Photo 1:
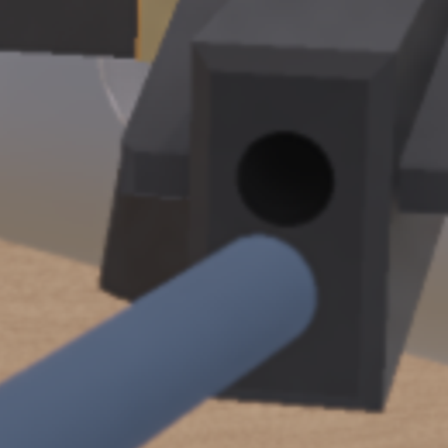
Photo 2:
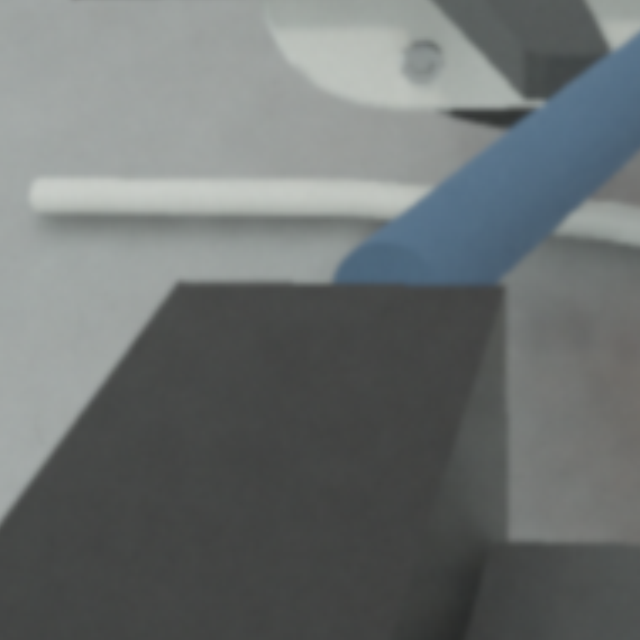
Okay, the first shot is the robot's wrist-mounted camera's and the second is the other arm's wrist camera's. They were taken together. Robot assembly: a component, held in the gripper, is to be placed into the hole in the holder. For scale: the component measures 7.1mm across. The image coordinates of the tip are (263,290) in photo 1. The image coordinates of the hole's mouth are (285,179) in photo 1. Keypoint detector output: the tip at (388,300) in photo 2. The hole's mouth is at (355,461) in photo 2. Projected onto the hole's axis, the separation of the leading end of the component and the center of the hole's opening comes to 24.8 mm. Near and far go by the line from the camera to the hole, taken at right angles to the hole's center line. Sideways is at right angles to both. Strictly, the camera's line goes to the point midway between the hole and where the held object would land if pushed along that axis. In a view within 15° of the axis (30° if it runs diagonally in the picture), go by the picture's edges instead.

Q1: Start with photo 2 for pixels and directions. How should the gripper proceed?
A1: Swing the component's back end 13° to the left and 7° away from the viewer, pivoting on its tip. Shift the component 1.8 mm to the right and 1.5 mm toward the viewer. Then slide it straight in.
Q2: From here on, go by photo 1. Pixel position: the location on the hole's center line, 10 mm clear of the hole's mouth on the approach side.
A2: (264,216)
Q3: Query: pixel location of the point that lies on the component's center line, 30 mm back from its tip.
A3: (39,437)
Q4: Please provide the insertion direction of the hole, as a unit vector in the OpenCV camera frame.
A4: [0.20, -0.23, 0.95]
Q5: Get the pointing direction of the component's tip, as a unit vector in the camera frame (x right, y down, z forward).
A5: [0.43, -0.19, 0.88]
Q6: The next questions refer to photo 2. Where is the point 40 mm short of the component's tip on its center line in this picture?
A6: (603,119)
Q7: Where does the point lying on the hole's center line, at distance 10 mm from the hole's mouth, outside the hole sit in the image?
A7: (388,384)
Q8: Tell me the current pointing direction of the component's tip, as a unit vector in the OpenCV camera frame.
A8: [-0.22, 0.25, -0.94]
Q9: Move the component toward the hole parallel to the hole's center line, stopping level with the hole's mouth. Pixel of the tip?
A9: (308,472)
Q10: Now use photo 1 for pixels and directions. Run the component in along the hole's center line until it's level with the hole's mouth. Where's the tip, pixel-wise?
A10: (316,189)
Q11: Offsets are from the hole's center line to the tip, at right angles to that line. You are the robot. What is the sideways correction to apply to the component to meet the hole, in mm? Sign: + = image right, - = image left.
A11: -2.3 mm
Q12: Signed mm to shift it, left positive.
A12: 2.3 mm
